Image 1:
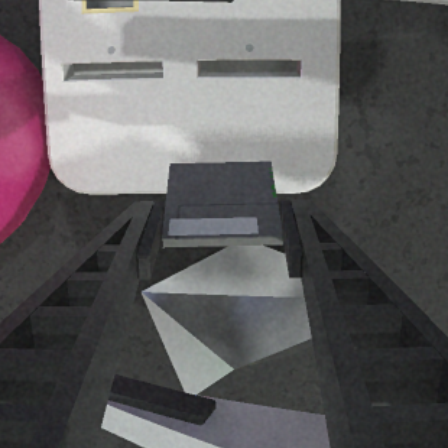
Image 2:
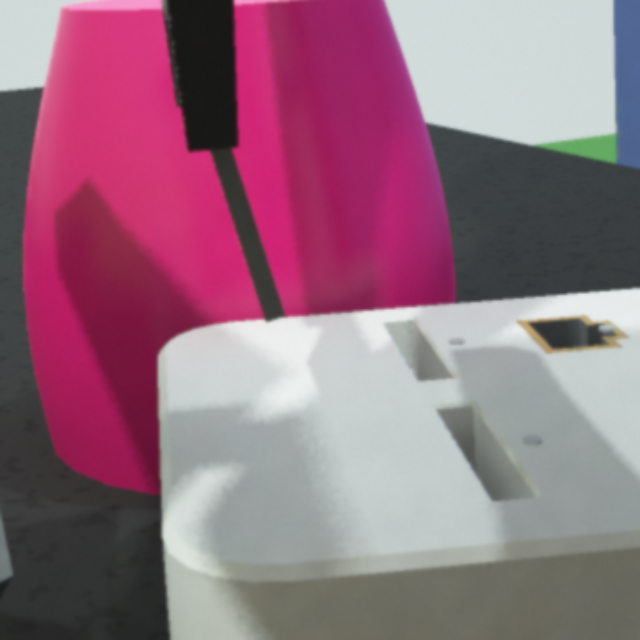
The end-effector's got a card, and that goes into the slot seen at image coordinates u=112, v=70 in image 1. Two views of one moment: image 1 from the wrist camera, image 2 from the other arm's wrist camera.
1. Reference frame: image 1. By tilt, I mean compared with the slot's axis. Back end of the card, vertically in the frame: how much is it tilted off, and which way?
14°, down
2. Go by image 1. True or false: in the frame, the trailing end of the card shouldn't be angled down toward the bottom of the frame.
True
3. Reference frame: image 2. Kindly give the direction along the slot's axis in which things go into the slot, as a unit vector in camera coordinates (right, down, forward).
[0.06, 0.99, 0.16]
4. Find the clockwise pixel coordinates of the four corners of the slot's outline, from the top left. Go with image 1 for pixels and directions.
(62, 64), (162, 61), (163, 78), (63, 80)
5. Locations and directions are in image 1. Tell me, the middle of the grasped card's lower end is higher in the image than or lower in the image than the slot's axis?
lower
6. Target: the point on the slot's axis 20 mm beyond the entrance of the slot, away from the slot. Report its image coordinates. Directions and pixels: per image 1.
(97, 80)
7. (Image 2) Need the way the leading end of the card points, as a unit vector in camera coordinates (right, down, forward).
[0.29, 0.93, 0.20]
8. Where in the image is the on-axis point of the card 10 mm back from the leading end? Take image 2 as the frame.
(235, 199)
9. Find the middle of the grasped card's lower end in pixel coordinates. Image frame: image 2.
(263, 286)
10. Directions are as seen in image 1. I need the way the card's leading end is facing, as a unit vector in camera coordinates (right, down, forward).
[0.00, -0.55, 0.84]
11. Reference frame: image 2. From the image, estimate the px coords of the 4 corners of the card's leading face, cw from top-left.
(244, 259), (262, 254), (286, 317), (265, 323)
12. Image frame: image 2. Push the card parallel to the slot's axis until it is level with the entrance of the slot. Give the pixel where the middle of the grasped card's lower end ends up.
(273, 439)
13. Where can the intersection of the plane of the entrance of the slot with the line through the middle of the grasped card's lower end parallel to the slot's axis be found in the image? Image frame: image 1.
(221, 149)
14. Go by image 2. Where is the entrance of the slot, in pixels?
(416, 346)
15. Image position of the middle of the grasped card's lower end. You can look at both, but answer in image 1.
(220, 165)
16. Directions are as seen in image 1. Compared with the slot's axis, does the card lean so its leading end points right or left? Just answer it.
left
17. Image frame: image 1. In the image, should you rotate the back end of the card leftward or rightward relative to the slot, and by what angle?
Leftward, 2°
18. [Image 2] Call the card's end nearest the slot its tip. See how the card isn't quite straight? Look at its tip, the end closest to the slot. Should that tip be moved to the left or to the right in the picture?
Left
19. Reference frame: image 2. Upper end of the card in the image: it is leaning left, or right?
left
